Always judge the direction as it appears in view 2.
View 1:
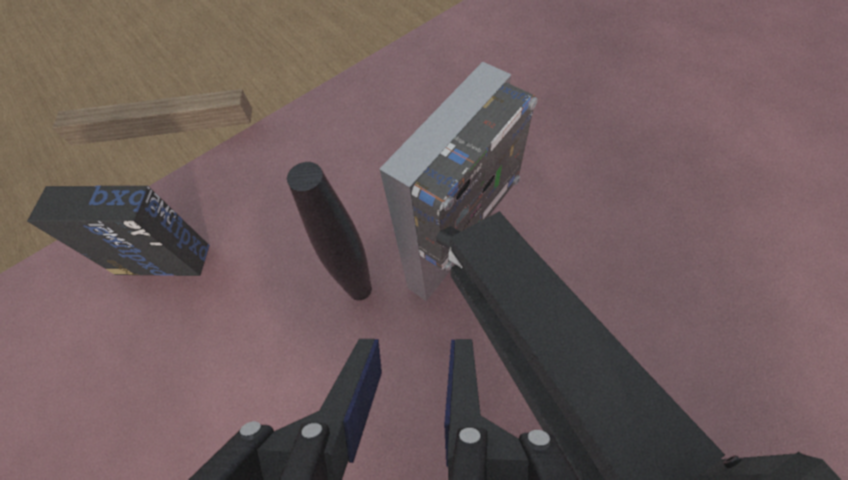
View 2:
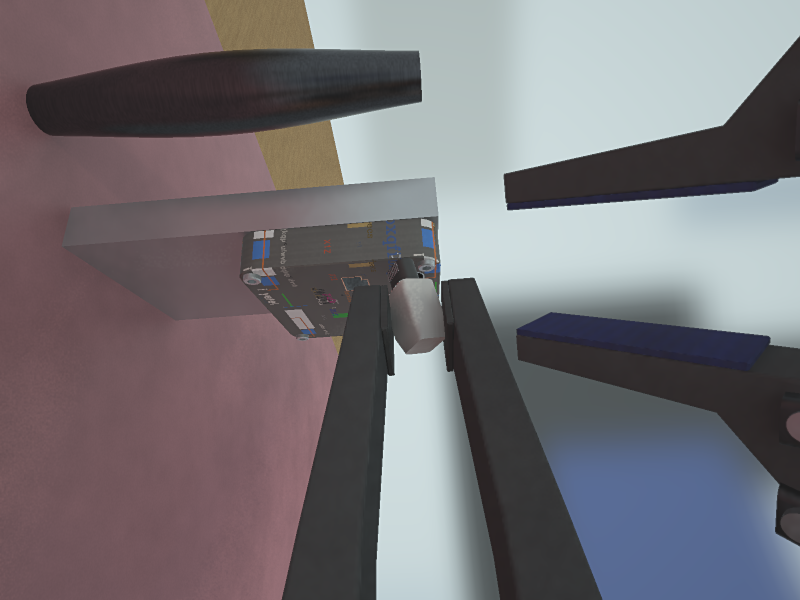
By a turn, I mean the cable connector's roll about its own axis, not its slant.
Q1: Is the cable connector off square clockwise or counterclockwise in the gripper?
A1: clockwise
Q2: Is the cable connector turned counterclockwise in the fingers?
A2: no
